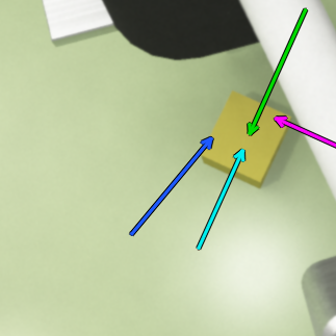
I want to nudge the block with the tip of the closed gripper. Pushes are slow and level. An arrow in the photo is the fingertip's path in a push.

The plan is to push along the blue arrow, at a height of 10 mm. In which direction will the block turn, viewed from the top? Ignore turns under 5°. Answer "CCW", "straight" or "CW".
CW
